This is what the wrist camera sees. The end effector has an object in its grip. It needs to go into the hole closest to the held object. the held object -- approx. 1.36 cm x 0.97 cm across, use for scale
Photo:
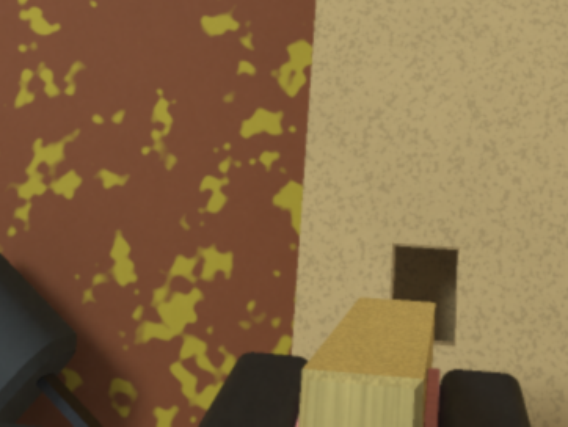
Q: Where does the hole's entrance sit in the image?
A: [424, 295]

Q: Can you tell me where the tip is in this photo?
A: [394, 356]

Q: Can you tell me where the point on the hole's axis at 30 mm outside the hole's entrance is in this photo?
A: [425, 307]

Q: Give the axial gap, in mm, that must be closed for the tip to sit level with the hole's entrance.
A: Unclear when looking along the axis: roughly 25 to 46 mm. A side view would help.

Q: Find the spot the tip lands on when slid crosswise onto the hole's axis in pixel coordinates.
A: [425, 309]

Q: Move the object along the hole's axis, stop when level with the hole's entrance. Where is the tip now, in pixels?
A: [399, 334]

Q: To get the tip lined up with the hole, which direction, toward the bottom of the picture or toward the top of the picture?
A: up

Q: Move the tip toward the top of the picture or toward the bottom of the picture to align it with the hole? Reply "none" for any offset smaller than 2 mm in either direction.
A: up

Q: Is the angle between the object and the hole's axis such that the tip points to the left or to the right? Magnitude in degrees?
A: right, 1°

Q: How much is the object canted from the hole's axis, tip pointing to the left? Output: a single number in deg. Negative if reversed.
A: -1

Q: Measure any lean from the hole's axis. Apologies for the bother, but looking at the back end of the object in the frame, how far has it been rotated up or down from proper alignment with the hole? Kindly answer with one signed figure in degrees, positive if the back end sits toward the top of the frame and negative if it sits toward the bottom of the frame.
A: -2°

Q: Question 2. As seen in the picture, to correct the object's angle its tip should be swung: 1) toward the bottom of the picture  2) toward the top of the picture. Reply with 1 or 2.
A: 1
